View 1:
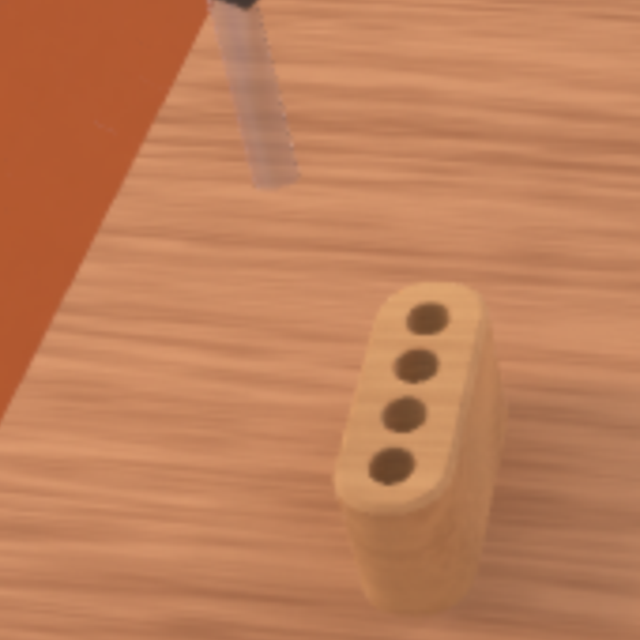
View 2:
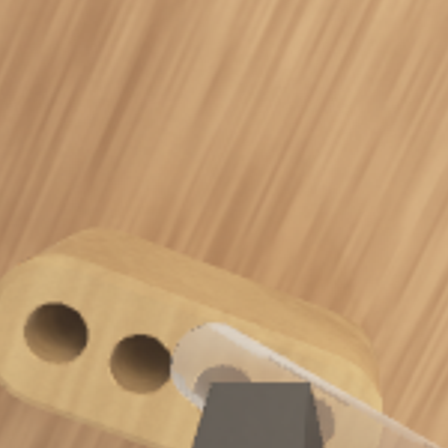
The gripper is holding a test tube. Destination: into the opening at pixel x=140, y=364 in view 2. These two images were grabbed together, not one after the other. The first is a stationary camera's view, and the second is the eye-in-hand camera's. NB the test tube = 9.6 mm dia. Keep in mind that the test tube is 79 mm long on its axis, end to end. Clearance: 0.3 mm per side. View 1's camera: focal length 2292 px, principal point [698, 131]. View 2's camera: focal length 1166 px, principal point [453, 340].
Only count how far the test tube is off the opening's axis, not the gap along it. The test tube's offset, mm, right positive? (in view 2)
18 mm
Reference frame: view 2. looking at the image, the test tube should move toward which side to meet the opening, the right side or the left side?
the left side
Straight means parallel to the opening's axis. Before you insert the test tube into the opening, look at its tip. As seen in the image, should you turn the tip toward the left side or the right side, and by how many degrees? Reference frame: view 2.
The right side, 24.2 degrees
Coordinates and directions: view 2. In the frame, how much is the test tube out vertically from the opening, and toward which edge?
14 mm, toward the top edge
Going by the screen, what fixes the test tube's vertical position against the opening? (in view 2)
Bring it lower
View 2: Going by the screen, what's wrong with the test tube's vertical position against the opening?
It's high
